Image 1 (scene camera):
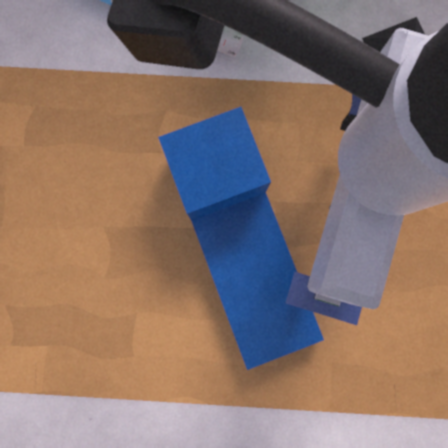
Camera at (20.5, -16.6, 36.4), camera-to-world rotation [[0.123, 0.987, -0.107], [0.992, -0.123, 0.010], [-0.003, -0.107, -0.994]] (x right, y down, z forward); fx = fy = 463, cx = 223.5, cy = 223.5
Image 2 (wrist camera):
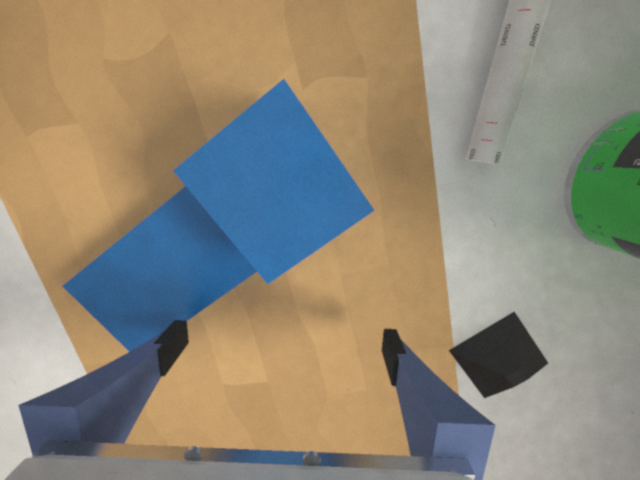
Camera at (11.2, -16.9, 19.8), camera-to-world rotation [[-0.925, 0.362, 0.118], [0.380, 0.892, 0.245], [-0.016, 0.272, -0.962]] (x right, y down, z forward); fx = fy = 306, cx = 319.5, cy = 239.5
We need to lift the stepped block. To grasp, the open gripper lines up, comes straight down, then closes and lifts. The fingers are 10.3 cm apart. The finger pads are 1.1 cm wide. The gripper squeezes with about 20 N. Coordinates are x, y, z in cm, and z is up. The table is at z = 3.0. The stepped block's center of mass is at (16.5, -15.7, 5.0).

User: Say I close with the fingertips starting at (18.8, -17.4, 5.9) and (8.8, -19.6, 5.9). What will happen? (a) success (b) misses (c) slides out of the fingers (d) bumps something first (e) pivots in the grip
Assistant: a

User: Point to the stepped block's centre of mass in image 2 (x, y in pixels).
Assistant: (236, 220)
